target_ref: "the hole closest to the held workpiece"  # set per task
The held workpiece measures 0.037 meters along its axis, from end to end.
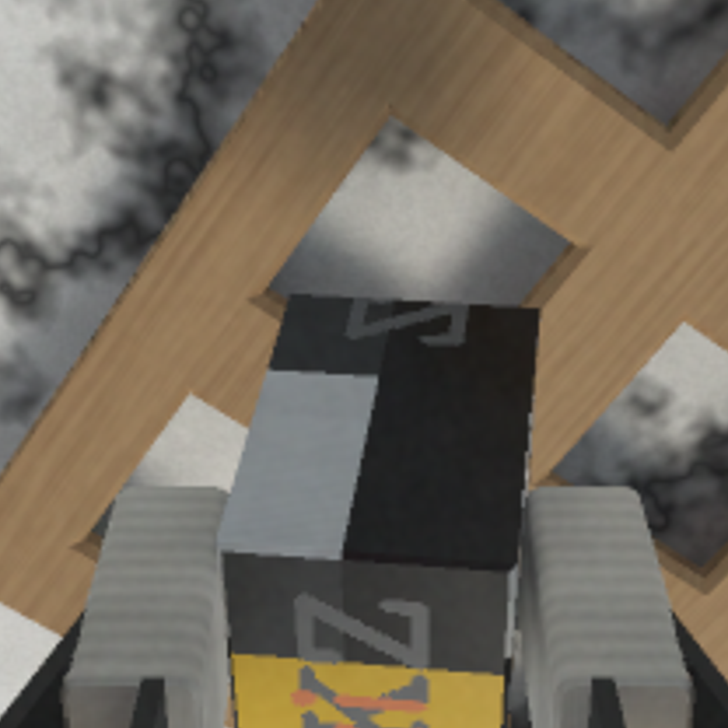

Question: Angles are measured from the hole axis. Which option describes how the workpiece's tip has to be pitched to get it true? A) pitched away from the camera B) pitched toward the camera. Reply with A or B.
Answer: A
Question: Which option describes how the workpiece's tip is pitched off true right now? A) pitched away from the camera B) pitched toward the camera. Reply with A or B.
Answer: B
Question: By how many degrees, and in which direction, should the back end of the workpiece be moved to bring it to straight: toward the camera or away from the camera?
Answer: 8.9°, toward the camera
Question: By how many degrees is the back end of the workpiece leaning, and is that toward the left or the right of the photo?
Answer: 5.7°, toward the left.
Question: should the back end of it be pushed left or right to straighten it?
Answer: right
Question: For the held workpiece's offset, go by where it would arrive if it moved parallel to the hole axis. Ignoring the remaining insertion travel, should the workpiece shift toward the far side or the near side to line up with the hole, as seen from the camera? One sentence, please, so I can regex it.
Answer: It should shift toward the near side.
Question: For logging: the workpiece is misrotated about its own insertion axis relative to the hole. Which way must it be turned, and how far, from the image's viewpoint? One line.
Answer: clockwise 35.2 degrees
